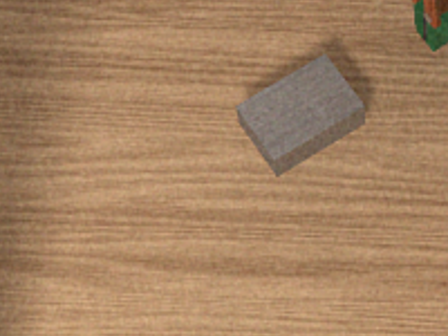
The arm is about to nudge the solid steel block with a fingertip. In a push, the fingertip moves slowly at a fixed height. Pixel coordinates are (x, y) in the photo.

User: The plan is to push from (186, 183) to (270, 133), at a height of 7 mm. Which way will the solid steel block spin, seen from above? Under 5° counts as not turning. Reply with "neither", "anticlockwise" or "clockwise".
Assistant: neither
